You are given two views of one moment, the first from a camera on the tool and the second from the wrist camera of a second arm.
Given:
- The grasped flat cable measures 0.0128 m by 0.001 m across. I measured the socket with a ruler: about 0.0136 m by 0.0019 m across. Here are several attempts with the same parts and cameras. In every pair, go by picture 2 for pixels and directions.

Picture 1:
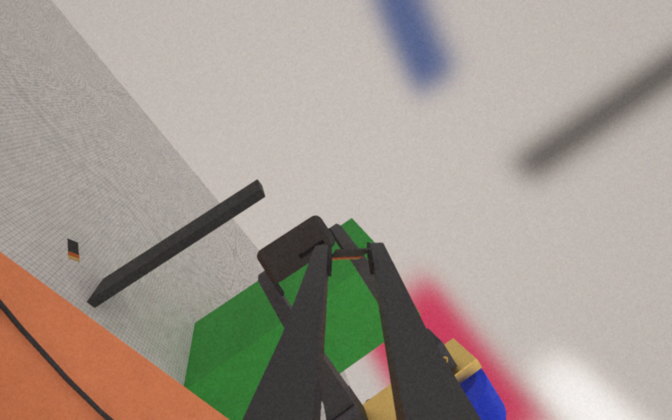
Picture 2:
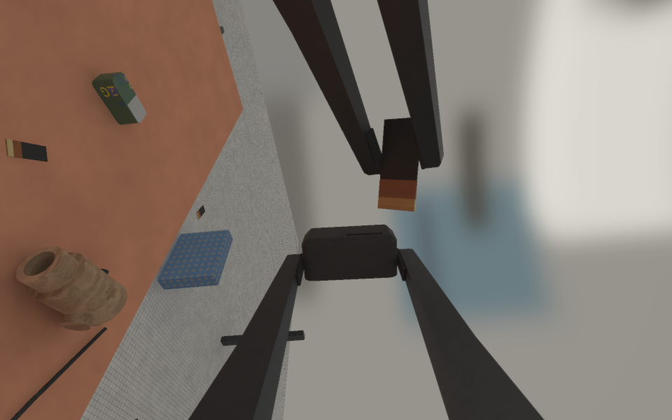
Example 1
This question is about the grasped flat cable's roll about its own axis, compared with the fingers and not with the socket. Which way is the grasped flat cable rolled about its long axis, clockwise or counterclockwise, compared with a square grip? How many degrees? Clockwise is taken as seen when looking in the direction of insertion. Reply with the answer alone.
Counterclockwise, 1°

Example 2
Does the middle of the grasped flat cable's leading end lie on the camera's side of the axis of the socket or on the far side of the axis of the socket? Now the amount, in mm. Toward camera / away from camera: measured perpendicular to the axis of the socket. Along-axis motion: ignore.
Camera's side, 9.3 mm

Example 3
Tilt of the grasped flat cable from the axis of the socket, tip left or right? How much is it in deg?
Left, 6°

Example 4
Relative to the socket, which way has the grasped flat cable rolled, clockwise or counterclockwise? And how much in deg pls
Clockwise, 31°
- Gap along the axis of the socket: 11.5 mm

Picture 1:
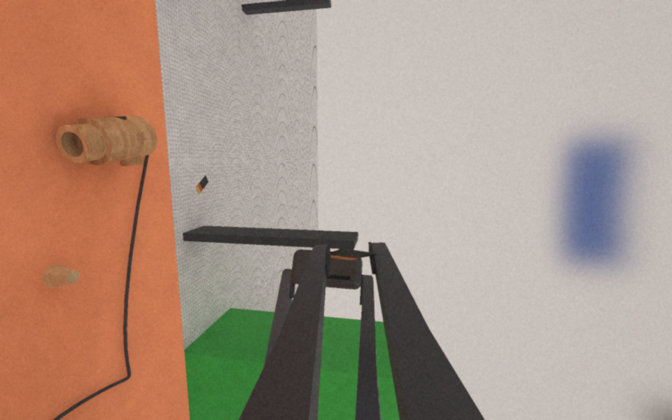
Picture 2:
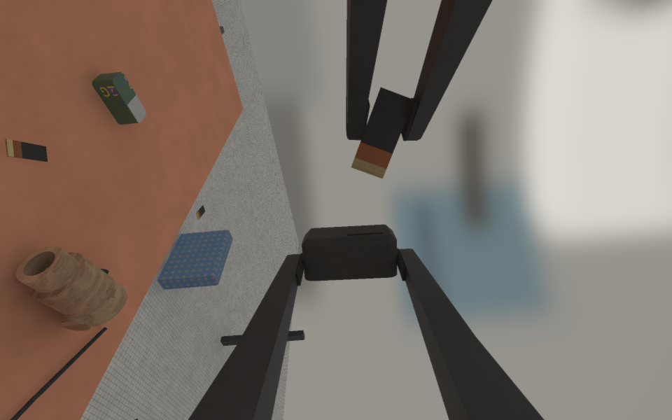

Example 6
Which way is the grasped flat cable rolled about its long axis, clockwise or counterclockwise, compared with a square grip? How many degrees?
Clockwise, 9°

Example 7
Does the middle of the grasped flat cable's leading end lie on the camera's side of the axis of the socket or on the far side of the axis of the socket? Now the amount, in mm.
Far side, 7.2 mm

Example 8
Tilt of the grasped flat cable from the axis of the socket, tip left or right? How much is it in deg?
Left, 23°

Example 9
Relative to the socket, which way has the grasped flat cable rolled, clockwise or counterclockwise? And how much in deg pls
Clockwise, 1°
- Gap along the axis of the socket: 21.9 mm

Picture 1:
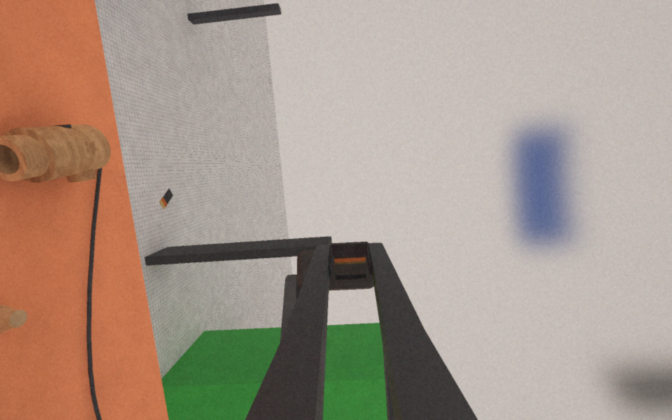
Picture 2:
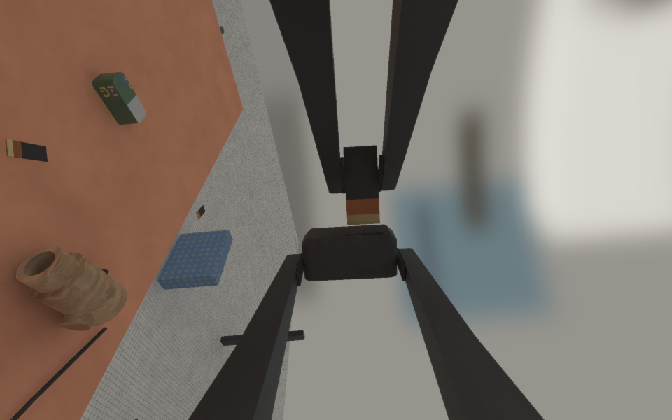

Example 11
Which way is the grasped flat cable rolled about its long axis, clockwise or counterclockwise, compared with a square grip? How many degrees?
0°

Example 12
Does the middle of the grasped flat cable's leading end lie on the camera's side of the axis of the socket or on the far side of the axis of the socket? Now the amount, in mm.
Far side, 5.8 mm

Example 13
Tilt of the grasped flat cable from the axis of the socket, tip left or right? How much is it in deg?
0°

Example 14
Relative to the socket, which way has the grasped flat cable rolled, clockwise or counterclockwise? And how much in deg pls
0°
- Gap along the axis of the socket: 2.1 mm

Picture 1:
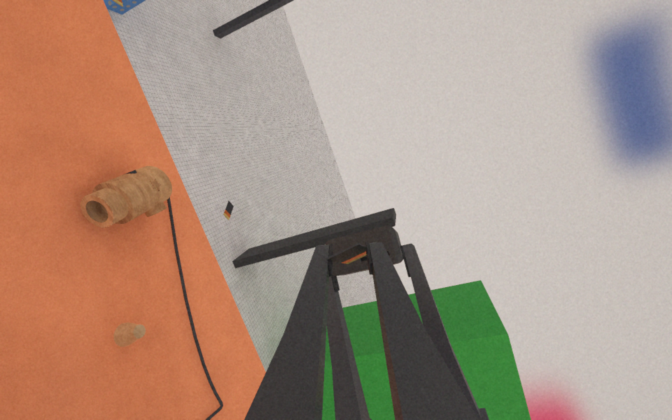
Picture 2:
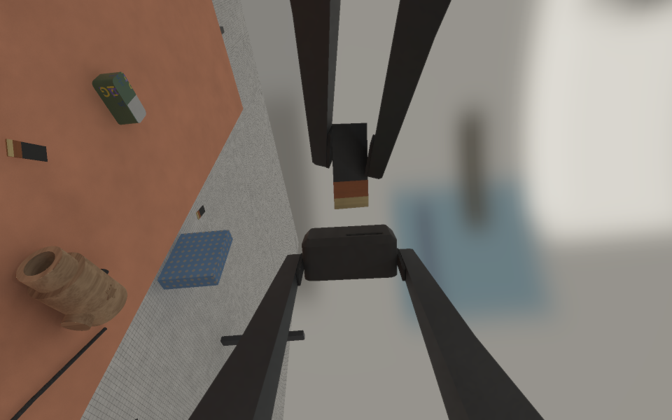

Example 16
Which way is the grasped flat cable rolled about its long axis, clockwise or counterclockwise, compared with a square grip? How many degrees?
Counterclockwise, 21°

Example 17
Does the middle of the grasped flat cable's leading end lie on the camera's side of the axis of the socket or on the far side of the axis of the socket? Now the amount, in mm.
Far side, 0.3 mm

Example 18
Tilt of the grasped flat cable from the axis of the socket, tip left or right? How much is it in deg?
Left, 1°

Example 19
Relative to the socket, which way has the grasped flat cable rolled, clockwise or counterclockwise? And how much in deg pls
Counterclockwise, 12°
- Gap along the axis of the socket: 10.3 mm

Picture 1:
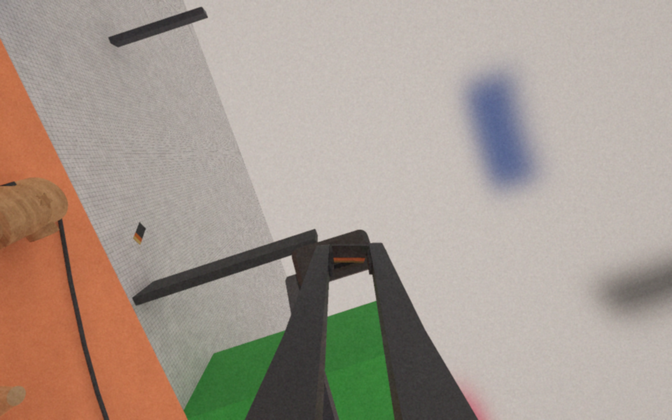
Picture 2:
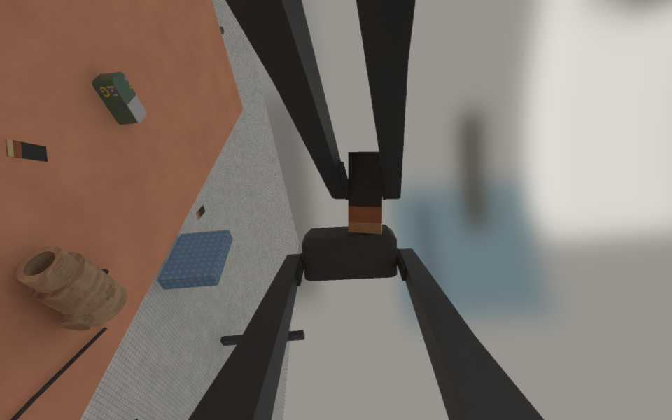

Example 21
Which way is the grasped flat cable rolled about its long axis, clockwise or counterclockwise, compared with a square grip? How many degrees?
Clockwise, 3°

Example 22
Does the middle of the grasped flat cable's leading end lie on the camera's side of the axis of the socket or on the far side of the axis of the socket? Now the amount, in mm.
Far side, 0.4 mm

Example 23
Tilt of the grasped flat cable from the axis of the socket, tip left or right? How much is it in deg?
Left, 3°

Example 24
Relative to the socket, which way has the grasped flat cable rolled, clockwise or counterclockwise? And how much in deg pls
Clockwise, 17°
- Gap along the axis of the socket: 0.4 mm

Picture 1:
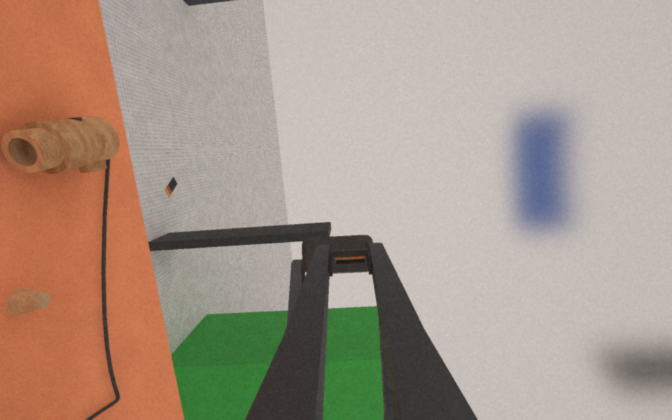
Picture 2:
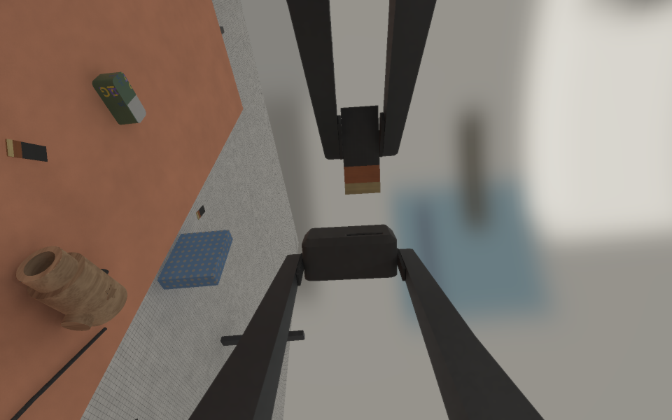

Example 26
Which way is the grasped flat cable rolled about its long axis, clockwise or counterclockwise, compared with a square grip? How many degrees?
0°

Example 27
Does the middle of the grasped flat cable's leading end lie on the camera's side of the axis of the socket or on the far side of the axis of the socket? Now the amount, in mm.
0.0 mm

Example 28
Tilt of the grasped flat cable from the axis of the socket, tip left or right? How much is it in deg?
0°

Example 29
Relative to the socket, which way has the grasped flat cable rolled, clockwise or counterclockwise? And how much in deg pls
0°
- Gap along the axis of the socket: 15.6 mm
